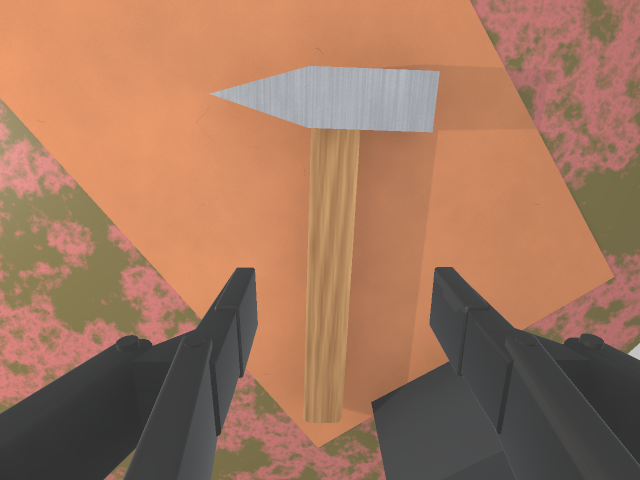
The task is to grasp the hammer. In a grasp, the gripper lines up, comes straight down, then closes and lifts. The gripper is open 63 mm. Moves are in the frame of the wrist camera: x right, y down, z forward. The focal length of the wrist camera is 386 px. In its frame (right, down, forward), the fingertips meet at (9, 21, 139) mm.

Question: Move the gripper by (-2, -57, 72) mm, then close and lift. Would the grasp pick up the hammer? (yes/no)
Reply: yes
